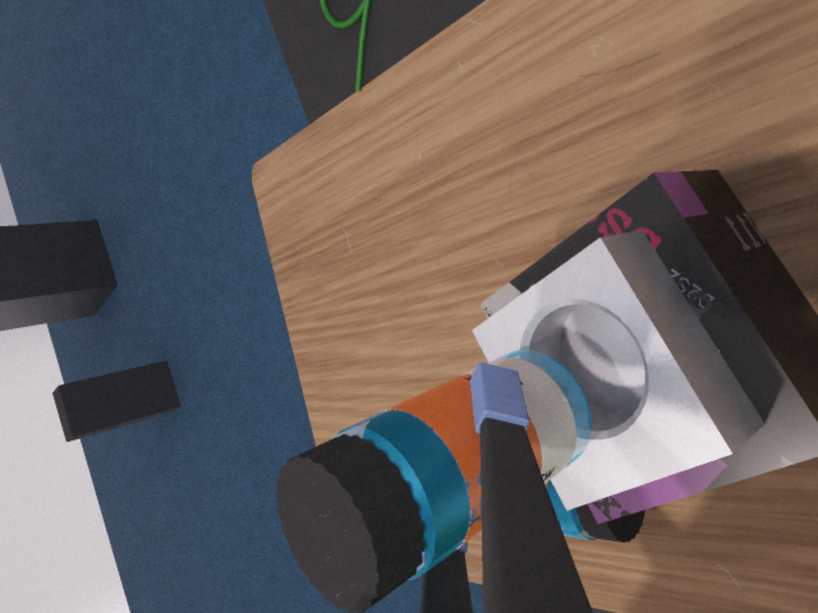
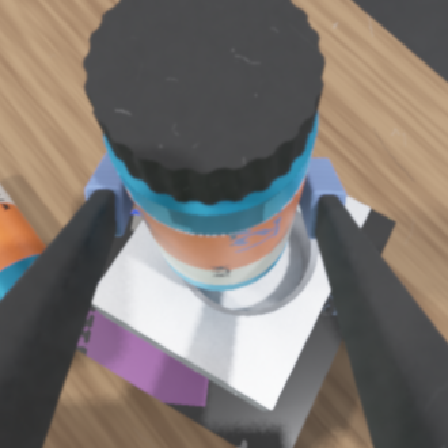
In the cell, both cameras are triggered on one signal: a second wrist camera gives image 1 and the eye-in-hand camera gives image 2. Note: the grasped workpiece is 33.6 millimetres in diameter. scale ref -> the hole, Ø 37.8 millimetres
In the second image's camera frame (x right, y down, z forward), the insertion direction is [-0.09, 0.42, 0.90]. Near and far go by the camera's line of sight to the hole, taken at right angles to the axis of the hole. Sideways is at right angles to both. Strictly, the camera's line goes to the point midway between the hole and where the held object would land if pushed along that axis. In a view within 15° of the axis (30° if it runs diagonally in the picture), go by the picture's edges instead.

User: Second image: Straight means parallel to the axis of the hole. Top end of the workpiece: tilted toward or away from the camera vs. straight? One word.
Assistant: toward
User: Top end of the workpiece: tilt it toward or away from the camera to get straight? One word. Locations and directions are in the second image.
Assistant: away
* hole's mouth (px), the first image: (578, 369)
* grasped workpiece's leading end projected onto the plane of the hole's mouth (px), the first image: (572, 390)
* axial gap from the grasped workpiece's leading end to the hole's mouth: 16.9 mm
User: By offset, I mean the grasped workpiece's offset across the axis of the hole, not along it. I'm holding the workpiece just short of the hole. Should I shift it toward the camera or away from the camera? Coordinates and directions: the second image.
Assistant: I should shift it away from the camera.
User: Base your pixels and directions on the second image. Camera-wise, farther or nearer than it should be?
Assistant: Nearer
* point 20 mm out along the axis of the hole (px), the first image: (539, 387)
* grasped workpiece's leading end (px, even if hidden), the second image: (223, 226)
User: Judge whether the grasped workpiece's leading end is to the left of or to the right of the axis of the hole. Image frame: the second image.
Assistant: left
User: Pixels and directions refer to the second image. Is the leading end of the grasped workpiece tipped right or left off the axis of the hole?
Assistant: right
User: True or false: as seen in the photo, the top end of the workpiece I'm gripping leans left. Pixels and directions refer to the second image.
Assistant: True
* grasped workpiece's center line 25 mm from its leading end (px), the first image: (483, 439)
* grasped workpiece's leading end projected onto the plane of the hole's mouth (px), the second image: (222, 245)
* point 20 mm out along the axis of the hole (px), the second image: (251, 219)
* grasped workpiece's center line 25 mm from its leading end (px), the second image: (220, 192)
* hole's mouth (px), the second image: (247, 242)
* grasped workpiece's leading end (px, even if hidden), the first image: (539, 406)
